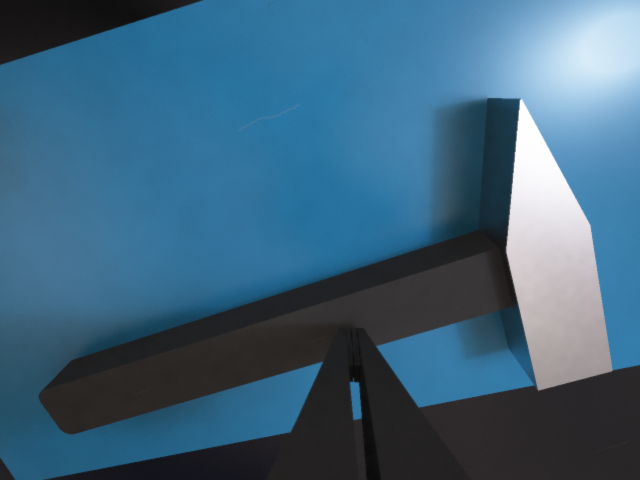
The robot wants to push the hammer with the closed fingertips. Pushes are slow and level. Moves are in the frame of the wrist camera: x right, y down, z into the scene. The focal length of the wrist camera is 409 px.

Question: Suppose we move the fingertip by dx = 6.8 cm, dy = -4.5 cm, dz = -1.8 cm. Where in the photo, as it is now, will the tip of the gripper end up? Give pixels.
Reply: [538, 224]

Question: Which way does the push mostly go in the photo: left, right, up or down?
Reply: right

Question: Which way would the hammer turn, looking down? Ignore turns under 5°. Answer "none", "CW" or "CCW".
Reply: CW

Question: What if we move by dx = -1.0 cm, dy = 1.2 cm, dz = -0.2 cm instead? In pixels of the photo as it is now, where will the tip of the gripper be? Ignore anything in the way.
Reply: [325, 364]

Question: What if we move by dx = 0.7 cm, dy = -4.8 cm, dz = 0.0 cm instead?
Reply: [368, 219]

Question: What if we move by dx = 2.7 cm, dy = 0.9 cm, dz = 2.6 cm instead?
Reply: [402, 342]
